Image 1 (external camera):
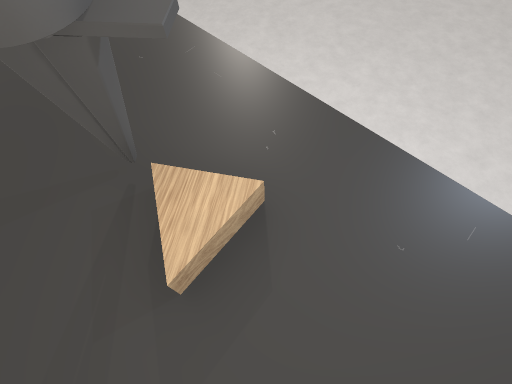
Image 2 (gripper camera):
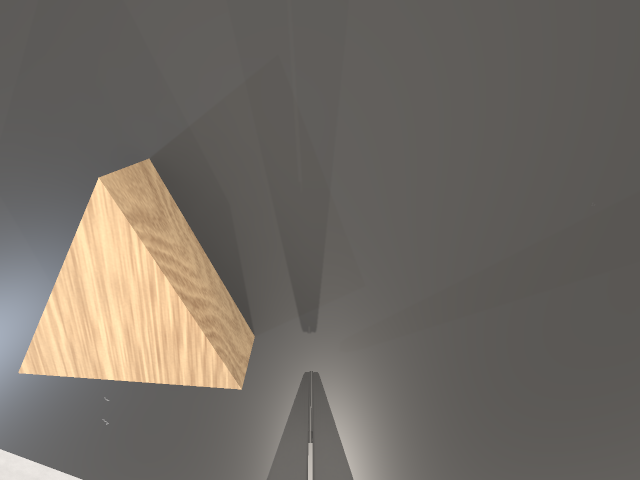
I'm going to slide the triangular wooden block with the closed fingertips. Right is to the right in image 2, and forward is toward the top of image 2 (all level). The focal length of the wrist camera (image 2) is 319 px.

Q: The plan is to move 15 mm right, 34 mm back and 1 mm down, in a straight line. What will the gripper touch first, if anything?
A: Nothing

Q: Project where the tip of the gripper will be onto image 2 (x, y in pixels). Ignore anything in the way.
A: (344, 427)
